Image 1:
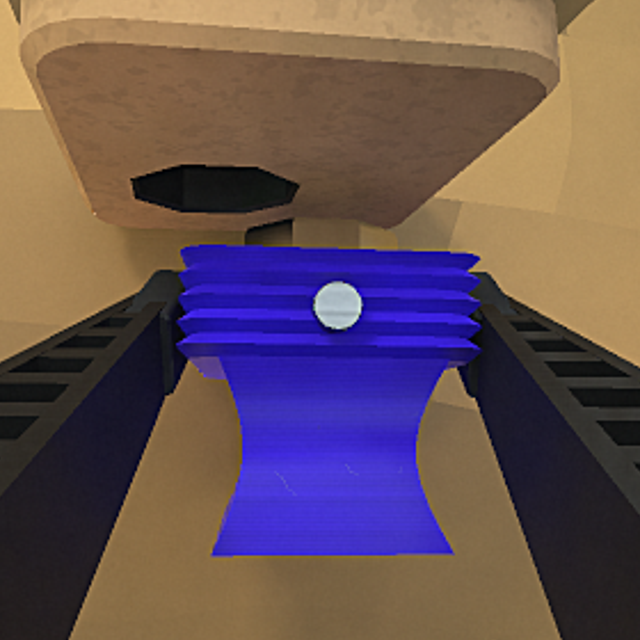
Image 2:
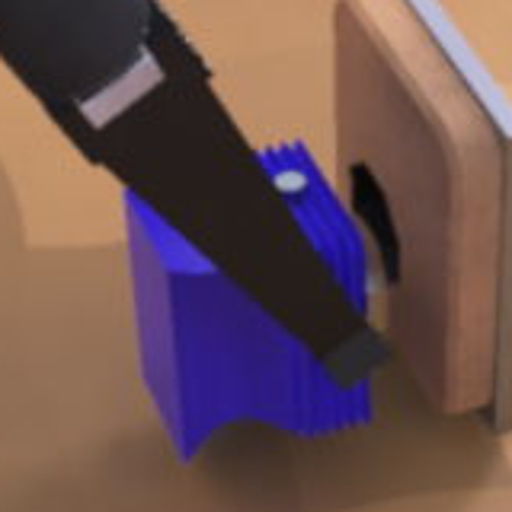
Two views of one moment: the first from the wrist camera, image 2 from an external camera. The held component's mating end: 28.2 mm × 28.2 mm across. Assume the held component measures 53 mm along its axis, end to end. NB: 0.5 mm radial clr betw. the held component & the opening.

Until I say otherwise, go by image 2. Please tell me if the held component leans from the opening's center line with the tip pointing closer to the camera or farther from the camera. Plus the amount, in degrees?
1° closer

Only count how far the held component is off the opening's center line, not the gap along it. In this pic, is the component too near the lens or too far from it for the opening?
Too near

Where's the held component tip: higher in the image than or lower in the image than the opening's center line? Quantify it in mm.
11.0 mm lower

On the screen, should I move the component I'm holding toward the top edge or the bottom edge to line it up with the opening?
top

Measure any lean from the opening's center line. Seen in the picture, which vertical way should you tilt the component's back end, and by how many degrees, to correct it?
Down, 2°

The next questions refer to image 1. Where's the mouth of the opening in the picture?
(215, 192)

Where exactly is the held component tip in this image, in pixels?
(319, 237)

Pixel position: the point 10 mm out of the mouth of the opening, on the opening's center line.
(215, 242)

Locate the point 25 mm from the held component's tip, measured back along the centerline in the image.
(317, 368)

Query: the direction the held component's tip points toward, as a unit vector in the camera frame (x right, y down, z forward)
[0.01, -0.98, 0.17]

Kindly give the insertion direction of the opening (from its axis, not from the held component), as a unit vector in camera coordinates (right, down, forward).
[-0.02, -0.99, 0.15]

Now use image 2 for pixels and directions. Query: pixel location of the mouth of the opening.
(374, 224)

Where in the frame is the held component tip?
(369, 273)

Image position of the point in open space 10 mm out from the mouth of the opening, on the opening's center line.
(336, 235)

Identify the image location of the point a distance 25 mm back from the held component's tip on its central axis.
(269, 298)

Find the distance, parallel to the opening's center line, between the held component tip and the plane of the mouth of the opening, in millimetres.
9.6 mm

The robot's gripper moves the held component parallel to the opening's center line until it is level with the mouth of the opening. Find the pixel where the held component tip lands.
(406, 262)

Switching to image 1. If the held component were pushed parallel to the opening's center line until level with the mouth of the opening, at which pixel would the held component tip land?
(317, 189)
